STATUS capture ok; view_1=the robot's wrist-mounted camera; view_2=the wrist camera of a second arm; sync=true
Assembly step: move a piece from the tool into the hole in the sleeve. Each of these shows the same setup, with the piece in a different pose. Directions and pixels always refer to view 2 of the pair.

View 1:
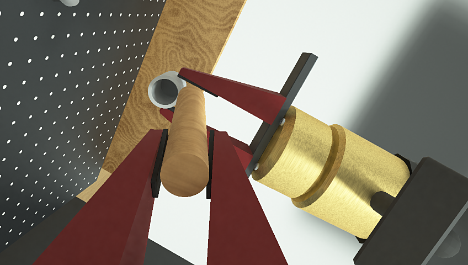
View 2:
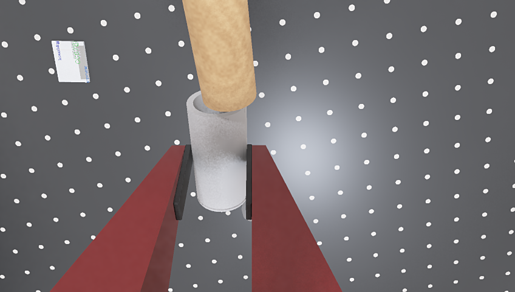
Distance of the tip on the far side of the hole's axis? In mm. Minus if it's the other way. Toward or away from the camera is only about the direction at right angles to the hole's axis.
-16.0
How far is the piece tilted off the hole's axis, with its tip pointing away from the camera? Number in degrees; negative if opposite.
4

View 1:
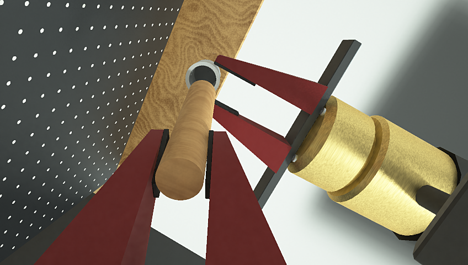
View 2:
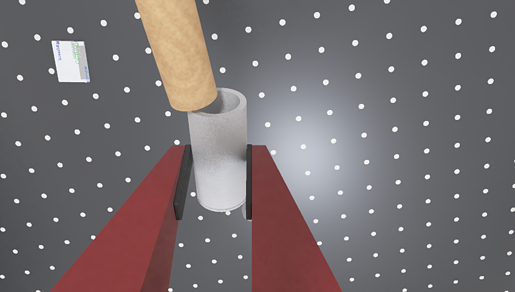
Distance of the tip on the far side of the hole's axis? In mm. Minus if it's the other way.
-2.5
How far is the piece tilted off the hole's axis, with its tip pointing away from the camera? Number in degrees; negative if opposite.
2

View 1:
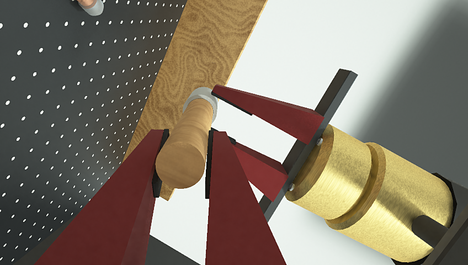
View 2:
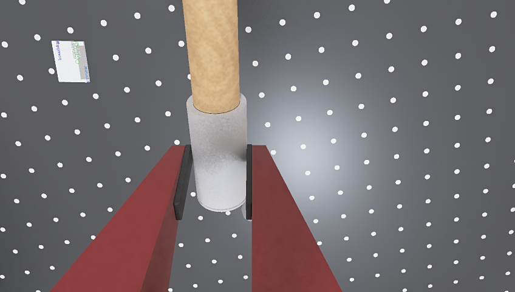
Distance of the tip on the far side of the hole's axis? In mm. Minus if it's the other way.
0.0
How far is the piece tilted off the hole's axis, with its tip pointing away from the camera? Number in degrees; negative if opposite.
0

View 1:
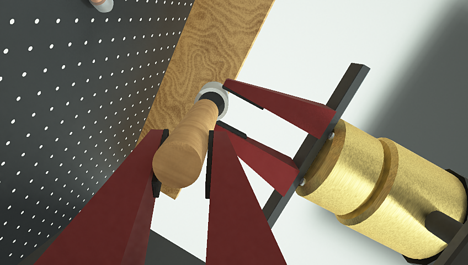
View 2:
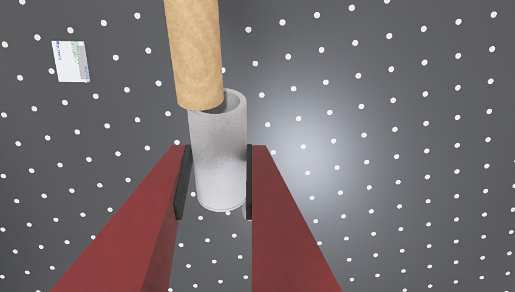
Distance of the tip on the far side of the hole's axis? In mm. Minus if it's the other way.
1.8
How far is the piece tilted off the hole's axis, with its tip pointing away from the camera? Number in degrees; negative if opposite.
-1
